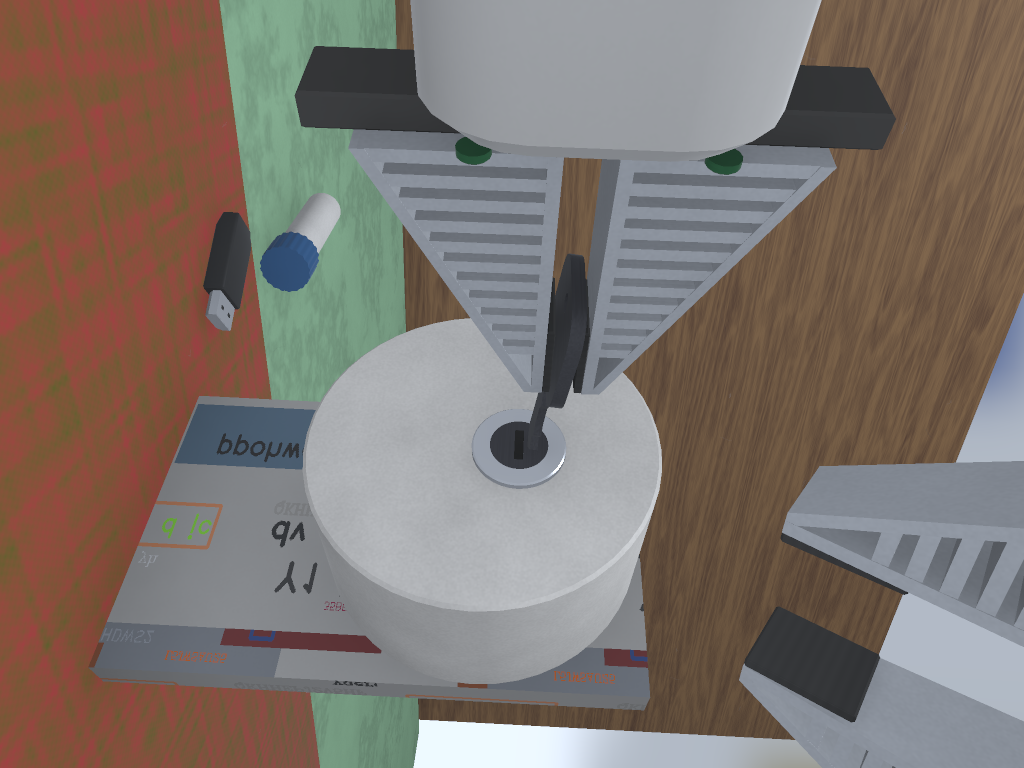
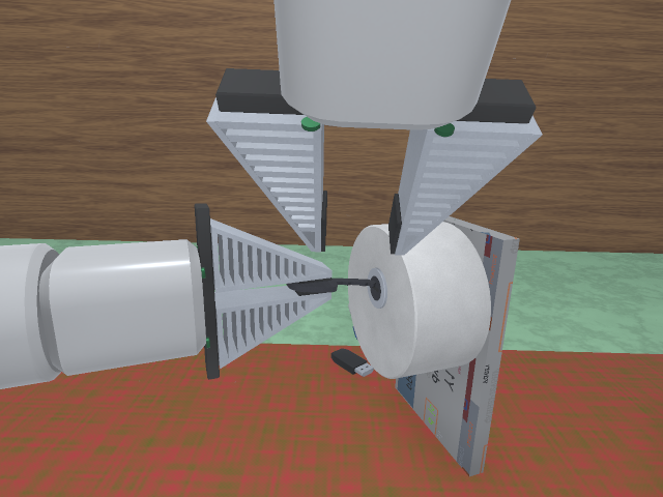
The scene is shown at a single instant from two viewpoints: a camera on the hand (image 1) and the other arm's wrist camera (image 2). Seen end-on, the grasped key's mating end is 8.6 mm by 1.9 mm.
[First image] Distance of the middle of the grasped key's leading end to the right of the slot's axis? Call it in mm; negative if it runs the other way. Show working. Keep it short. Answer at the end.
Tip at x=531, y=443, slot at x=519, y=444
Gap along the axis ≈ 0.3 mm
Pushed straight in, it lands at x=531, y=443
Its miss has a component of 12.3 px to the right
Scale that way ≈ 4.01 px/mm
Offset = 12.3 / 4.01 = 3.1 mm
=> 3.1
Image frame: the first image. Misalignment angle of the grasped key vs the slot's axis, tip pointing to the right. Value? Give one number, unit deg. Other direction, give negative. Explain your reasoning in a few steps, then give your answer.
Tip at x=531, y=443
50 mm back along its center line: x=575, y=295
If it were straight, that would be at x=542, y=294
The difference has a component of 32.5 px to the right
At about 5.02 px/mm, that's 32.5 / 5.02 = 6.5 mm
Its back end leans asin(6.5 / 50) = 7° that way, so its tip points to the left
=> -7
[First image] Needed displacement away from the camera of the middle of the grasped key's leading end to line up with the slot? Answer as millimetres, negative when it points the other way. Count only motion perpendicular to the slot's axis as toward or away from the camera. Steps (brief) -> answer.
The first image: tip at x=531, y=443, slot at x=519, y=444
The second image: tip at x=374, y=283, slot at x=375, y=288
Let g be the gap along the axis, d the offset away from the first image's camera, and s the offset to the right in the first image
s ≈ 3.1 mm
In the first image it looks 0.6 mm out along the axis: 0.59 g + 0.81 d - 0.01 s = 0.6
In the second image it looks -0.1 mm out along the axis: 0.91 g + 0.38 d - 0.18 s = -0.1
Solving: g = 0.3 mm, d = 0.6 mm
=> -0.6
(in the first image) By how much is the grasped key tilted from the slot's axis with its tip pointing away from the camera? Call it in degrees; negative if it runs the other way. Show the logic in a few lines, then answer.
Tip at x=531, y=443
50 mm back along its center line: x=575, y=295
If it were straight, that would be at x=542, y=294
The difference has a component of 2.2 px further from the camera
At about 3.4 px/mm, that's 2.2 / 3.4 = 0.6 mm
Its back end leans asin(0.6 / 50) = 1° that way, so its tip points nearer to the camera
=> -1
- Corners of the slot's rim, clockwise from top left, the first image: x=515, y=430, x=524, y=430, x=523, y=459, x=513, y=459
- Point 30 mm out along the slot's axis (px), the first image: x=523, y=363
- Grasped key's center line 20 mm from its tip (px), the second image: x=343, y=282
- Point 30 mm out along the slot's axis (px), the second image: x=326, y=293
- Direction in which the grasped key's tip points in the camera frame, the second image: [0.93, 0.06, 0.35]
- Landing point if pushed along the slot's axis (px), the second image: x=375, y=283
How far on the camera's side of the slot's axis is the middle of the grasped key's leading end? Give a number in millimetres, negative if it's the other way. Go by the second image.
0.8
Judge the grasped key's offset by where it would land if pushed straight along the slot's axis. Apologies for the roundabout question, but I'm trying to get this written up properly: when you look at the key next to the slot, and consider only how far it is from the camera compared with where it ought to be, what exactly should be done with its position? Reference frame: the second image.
Move it farther from the camera
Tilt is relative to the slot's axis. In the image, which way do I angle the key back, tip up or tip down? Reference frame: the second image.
Tip up
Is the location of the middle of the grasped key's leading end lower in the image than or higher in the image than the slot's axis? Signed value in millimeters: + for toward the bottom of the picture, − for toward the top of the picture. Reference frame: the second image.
-3.0
